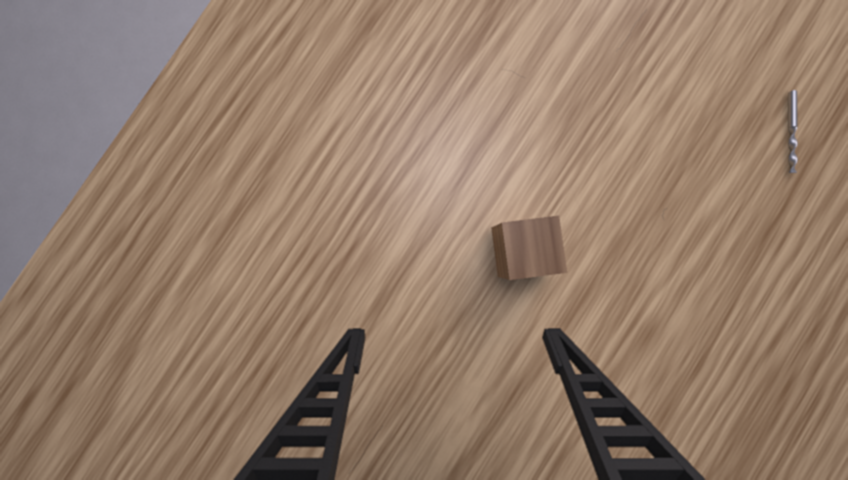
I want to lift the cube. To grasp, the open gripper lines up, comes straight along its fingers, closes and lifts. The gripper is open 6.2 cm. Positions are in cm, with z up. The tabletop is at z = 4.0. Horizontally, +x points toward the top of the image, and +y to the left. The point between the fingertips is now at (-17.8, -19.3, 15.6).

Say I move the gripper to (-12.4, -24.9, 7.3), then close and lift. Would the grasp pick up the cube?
No
